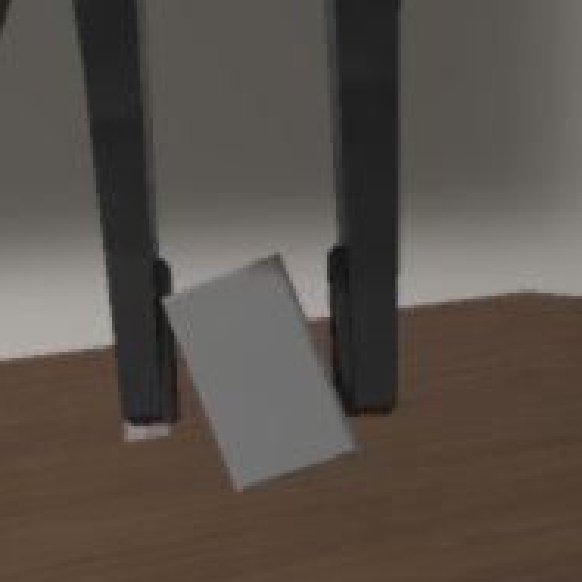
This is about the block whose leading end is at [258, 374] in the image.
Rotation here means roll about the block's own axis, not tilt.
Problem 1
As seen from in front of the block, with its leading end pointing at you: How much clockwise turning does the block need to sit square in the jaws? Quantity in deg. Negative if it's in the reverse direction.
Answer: 17.6
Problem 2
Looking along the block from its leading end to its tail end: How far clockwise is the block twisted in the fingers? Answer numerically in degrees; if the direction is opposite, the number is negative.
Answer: -17.6
